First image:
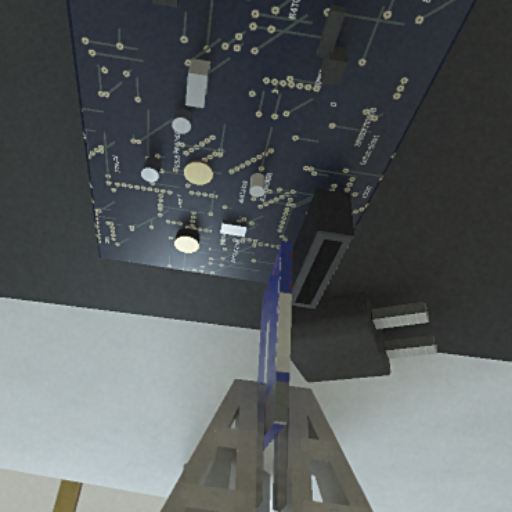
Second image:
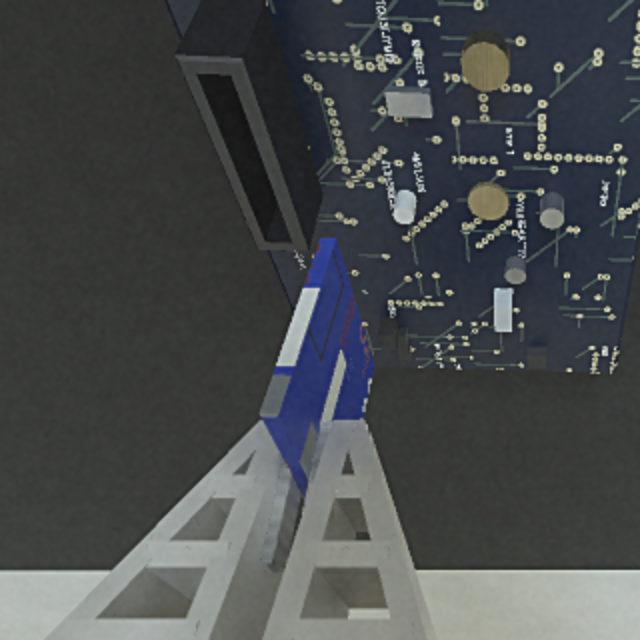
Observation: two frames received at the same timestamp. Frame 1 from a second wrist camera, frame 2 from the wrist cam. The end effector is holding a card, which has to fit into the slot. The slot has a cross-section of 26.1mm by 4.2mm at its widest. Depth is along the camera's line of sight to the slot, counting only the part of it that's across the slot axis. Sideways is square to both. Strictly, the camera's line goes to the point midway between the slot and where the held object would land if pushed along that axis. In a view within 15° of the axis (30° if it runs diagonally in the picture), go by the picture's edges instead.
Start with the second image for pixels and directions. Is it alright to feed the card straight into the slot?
Not yet. Tilt the card's rear end 3.3 degrees to the right and 5.5 degrees further from the camera, pivoting on its leading end. Twist it 2.6 degrees clockwise, as seen from its rear end. Move the card 17 mm to the left and 7 mm nearer to the camera. Then push it straight in.
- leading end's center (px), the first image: (276, 273)
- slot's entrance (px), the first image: (316, 275)
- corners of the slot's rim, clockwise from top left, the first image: (324, 239), (343, 242), (310, 305), (294, 302)
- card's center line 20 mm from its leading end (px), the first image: (271, 369)
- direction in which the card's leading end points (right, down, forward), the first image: [0.11, -0.85, 0.51]
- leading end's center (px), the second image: (350, 307)
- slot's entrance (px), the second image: (250, 168)
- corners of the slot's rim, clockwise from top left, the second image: (196, 73), (231, 75), (292, 243), (265, 242)
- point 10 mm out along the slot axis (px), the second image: (233, 217)
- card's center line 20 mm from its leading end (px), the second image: (322, 407)
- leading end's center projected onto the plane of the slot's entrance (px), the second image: (362, 250)
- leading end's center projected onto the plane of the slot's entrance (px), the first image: (277, 229)

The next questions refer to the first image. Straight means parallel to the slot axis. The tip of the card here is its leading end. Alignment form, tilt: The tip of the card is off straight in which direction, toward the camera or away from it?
The tip is off straight by 6.4° toward the camera.
